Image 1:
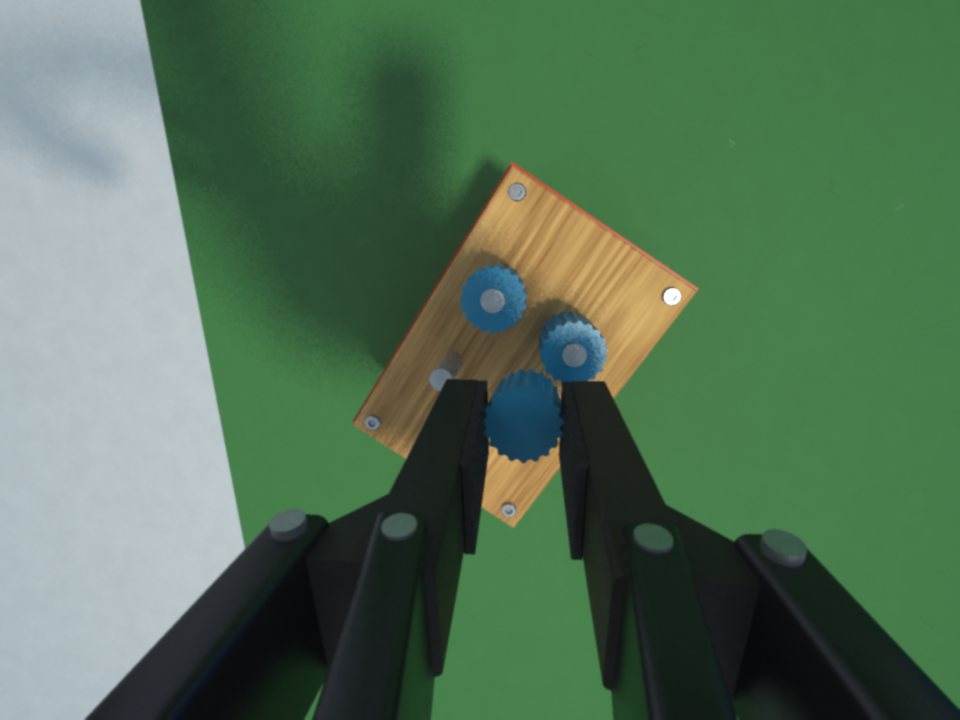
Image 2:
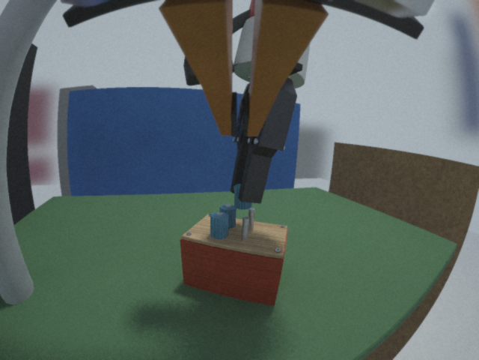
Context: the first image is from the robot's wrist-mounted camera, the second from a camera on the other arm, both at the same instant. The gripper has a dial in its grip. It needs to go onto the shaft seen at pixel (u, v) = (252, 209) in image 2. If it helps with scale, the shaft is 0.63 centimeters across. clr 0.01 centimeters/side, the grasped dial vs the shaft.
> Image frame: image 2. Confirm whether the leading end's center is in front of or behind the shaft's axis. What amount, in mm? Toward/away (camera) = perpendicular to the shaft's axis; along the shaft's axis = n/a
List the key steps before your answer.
Image 2: leading end at (242, 206), shaft at (252, 209)
Image 1: leading end at (526, 401), shaft at (519, 431)
Let g be the gap along the axis, d the offset away from image 2's camera, and s the offset to the right in image 2
s ≈ -9.4 mm
In image 2 it looks 2.1 mm out along the axis: 0.94 g + 0.34 d + 0.01 s = 2.1
In image 1 it looks 1.6 mm across the axis (right is positive): 0.94 d - 0.35 s = 1.6
Solving: g = 3.0 mm, d = -1.8 mm
Answer: 1.8 mm in front
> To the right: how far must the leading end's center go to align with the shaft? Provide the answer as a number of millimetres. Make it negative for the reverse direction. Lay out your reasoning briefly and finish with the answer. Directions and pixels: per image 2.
Leading end at (242, 206), shaft at (252, 209)
Gap along the axis ≈ 2.9 mm
Pushed straight on, it lands at (242, 208)
Its miss has a component of 9.2 px to the left
Scale that way ≈ 0.98 px/mm
Offset = 9.2 / 0.98 = 9.4 mm
Answer: 9.4
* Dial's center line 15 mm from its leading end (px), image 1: (523, 416)
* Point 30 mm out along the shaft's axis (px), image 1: (517, 483)
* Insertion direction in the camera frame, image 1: [0.10, -0.22, 0.97]
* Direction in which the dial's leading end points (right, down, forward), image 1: [0.14, -0.15, 0.98]
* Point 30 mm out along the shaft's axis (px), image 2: (254, 180)
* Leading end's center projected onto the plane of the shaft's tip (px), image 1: (526, 398)
